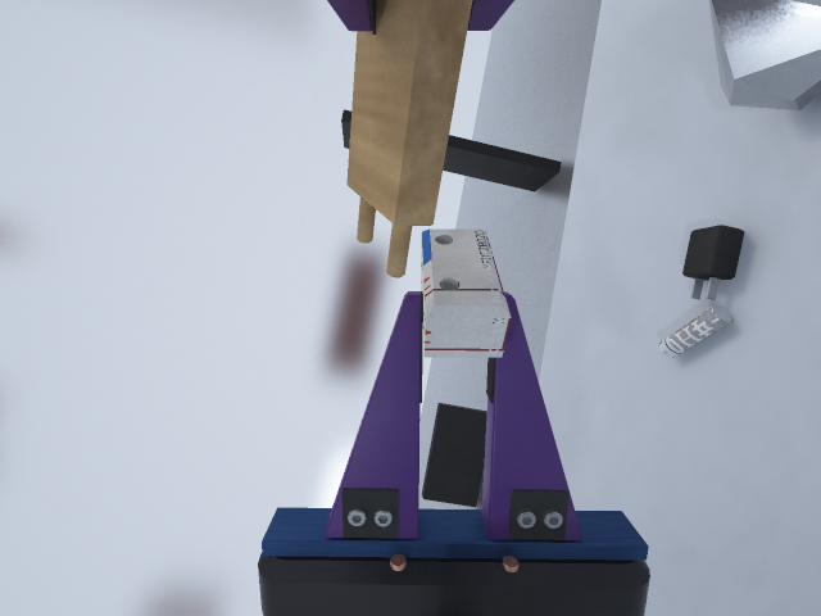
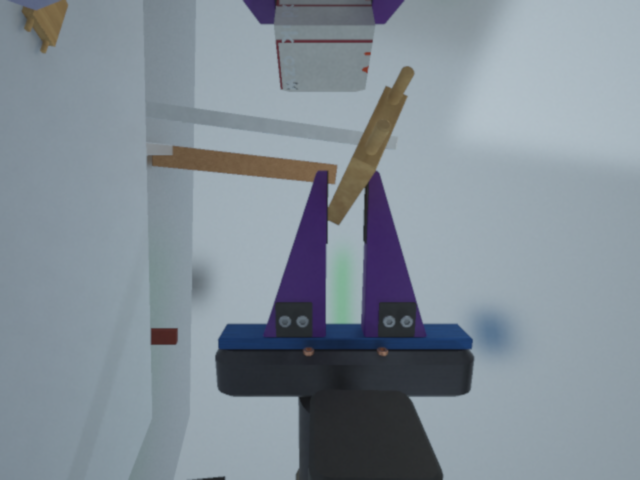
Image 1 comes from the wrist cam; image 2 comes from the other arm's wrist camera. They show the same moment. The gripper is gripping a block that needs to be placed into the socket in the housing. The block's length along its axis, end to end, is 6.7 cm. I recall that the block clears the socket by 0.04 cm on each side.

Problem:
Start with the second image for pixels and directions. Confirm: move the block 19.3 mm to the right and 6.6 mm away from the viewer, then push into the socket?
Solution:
No. That move goes the wrong way. Swing the block's back end 10.0° to the right and 11.6° toward the viewer, pivoting on its tip. Roll it 23.2° clockwise, as seen from its back end. Move the block 19.3 mm to the left and 6.6 mm away from the viewer. Then slide it straight in.
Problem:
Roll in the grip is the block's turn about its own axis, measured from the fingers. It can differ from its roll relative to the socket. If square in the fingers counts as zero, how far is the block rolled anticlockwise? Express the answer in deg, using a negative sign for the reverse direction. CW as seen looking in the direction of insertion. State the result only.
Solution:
+24.2
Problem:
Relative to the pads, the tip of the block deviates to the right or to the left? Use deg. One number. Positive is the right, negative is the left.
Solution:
+7.8
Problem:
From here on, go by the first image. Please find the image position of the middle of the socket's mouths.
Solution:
[446, 260]
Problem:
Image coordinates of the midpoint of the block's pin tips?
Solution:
[378, 256]
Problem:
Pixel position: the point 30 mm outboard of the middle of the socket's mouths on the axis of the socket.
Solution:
[456, 148]
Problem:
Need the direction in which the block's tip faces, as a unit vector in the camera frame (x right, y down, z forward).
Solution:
[-0.13, 0.88, 0.46]
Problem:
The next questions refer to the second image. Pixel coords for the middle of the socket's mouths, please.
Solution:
[334, 48]
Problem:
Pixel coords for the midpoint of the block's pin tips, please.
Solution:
[397, 96]
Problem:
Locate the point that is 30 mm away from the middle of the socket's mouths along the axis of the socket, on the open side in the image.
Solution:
[330, 133]
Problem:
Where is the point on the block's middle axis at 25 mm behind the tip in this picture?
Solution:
[369, 146]
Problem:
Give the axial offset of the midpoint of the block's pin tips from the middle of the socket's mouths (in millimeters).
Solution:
7.7
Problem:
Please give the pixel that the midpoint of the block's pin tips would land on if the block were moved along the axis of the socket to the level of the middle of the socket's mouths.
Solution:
[404, 69]
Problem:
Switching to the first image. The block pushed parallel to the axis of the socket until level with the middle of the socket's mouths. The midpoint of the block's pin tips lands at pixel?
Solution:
[379, 281]
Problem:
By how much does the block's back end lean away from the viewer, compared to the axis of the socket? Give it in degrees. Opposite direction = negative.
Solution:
+13.3
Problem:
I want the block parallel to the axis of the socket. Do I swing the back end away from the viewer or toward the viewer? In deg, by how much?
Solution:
13.3° toward
